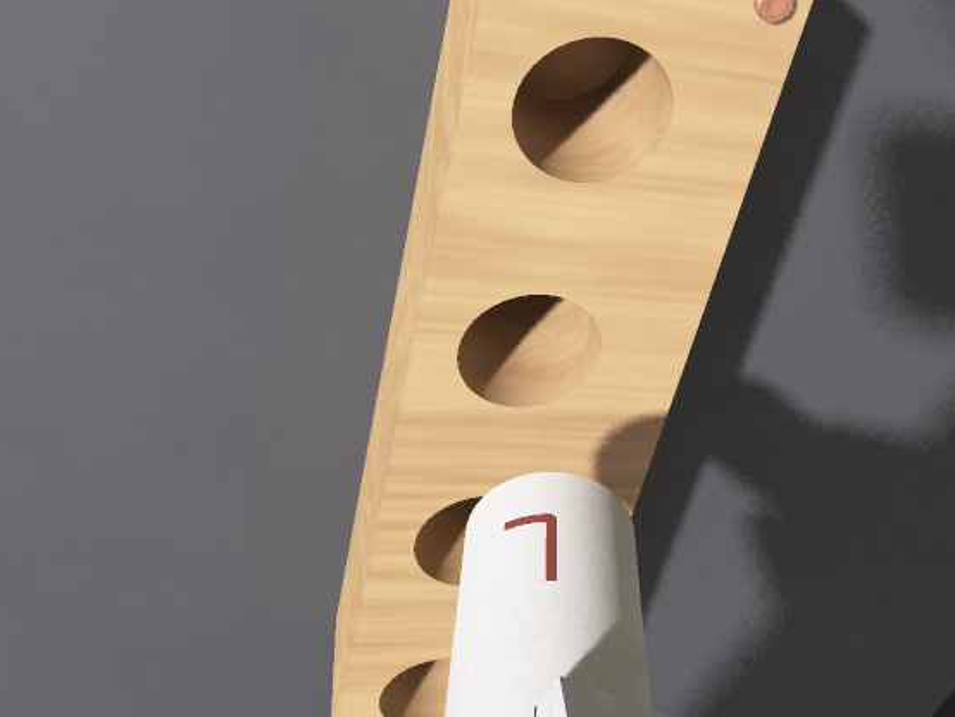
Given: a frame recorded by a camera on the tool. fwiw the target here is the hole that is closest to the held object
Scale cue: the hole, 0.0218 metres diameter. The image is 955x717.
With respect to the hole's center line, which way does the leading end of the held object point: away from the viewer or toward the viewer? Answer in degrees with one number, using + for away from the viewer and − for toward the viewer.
6

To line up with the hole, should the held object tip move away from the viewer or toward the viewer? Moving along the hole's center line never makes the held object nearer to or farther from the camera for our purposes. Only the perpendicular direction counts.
Toward

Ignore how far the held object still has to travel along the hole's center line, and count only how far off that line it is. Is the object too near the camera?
No

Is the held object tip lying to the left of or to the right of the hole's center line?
Left

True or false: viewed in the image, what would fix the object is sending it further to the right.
True

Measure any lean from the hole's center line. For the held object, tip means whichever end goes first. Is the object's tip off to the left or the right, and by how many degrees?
The right, 8°
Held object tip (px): [550, 535]
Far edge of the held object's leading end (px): [560, 596]
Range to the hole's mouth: 14.9 cm
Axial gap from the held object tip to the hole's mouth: 29.1 mm
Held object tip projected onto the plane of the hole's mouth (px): [521, 372]
